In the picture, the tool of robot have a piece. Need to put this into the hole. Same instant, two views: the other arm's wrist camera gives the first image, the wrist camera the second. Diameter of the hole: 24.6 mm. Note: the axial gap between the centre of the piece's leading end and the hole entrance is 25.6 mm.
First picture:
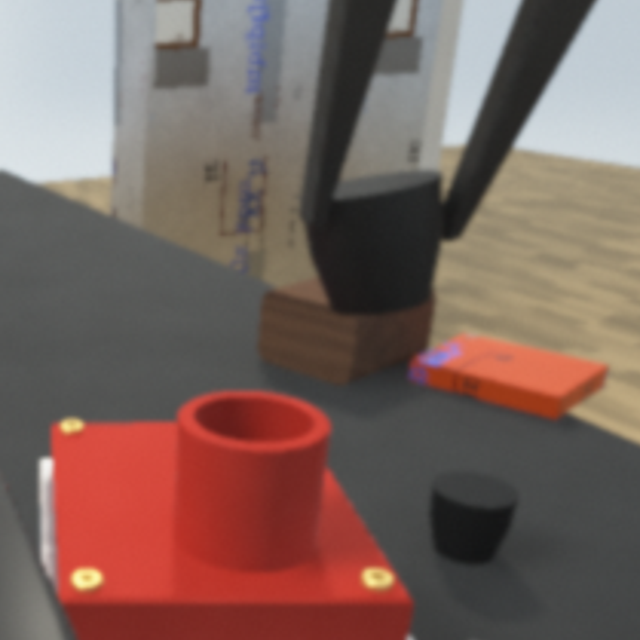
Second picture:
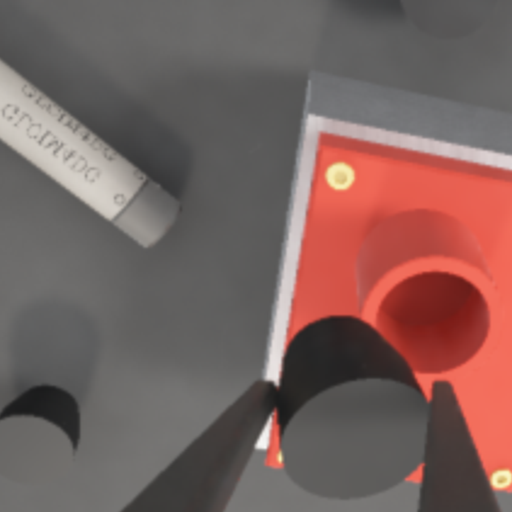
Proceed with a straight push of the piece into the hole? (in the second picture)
No. Swing the piece's back end 8° left and 8° closer to the camera, pivoting on its leading end. Shift the piece 19.7 mm right and 9.8 mm farther from the camera. Then push it straight in.
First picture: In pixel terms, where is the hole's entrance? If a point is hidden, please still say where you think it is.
[253, 418]
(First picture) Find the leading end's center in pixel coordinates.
[379, 302]
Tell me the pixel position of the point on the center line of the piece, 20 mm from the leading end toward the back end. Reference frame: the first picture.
[370, 200]
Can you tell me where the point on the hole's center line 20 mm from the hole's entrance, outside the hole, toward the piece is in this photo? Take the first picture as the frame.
[261, 327]
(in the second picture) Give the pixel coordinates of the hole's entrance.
[433, 324]
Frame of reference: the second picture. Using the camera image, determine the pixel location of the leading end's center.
[334, 357]
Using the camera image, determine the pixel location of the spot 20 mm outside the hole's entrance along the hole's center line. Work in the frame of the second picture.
[444, 372]
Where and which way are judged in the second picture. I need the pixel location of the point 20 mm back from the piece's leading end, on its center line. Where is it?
[357, 429]
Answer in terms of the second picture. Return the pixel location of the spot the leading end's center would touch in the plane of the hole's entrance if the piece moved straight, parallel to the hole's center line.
[333, 295]
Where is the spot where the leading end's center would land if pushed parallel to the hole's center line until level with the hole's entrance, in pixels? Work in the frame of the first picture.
[363, 423]
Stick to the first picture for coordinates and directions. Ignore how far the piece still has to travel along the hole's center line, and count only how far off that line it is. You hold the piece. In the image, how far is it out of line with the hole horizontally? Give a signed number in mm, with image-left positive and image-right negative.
-21.7 mm
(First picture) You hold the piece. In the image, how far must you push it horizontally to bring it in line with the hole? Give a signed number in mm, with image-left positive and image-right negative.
+21.7 mm
